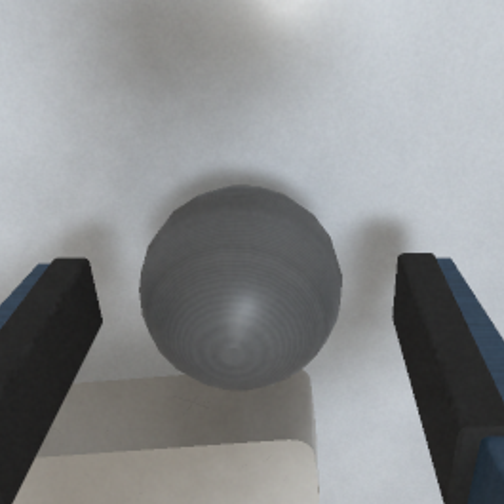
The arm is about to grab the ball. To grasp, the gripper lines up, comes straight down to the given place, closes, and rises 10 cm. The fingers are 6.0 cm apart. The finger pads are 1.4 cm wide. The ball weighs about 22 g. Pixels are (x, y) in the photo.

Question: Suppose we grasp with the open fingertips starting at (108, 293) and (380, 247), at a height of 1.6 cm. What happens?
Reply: It's held firmly, and lifts cleanly.
